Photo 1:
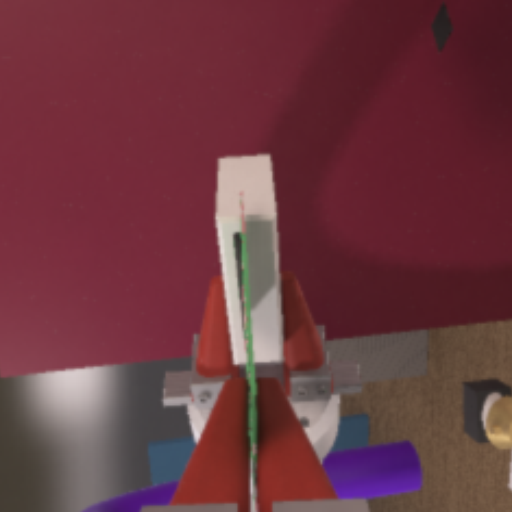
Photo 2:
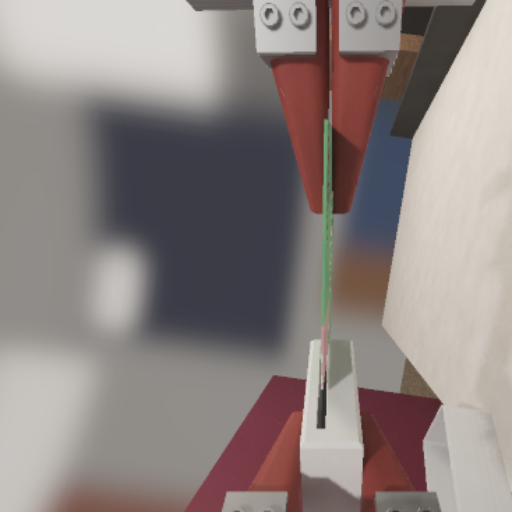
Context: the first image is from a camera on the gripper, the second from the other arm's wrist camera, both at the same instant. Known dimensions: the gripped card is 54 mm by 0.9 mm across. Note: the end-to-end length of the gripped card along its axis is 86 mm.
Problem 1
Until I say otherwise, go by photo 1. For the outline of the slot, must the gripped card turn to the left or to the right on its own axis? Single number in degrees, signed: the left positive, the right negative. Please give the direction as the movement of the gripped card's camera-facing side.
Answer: 3
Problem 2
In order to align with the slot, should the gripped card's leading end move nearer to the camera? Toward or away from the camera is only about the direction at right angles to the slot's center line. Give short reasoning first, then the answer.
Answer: Photo 1: tip at [243, 261], slot at [243, 297]
Photo 2: tip at [326, 354], slot at [323, 379]
Let g be the gap along the axis, d the offset away from photo 1's camera, and s the offset to the right in photo 1
s ≈ 0.1 mm
In photo 1 it looks -12.2 mm out along the axis: 0.64 g + 0.77 d = -12.2
In photo 2 it looks 10.5 mm out along the axis: 0.82 g - 0.56 d - 0.05 s = 10.5
Solving: g = 1.3 mm, d = -16.9 mm
Final answer: No
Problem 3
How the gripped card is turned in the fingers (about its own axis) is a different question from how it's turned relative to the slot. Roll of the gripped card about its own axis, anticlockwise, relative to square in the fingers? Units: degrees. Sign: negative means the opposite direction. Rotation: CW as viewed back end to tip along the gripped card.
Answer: 0
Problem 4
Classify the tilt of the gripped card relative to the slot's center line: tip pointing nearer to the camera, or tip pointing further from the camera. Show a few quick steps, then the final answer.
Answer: If it were straight, the gripped card would be seen about 36° from end-on
It's seen about 34° from end-on
Its back end leans 36 - 34 = 2° nearer to the camera, so its tip points further from the camera
Final answer: Further
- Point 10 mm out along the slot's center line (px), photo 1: [244, 315]
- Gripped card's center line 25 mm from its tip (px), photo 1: [246, 307]
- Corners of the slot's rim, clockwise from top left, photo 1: [232, 233], [241, 232], [253, 352], [245, 352]
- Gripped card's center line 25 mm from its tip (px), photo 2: [327, 299]
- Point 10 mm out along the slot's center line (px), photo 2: [322, 357]
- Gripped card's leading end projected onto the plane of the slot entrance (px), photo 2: [326, 357]
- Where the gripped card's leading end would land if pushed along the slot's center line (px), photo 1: [243, 259]
